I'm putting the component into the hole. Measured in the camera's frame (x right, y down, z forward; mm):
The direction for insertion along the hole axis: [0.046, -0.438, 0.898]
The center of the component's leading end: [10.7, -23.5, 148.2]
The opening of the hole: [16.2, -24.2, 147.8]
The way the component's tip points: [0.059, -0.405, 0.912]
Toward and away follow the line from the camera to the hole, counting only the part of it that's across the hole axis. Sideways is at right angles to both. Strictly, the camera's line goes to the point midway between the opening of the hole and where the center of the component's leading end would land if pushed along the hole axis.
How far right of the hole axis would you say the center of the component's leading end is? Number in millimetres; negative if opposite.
-5.5

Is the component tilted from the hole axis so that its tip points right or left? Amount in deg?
0°

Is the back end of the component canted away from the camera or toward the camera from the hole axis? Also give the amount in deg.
2° toward
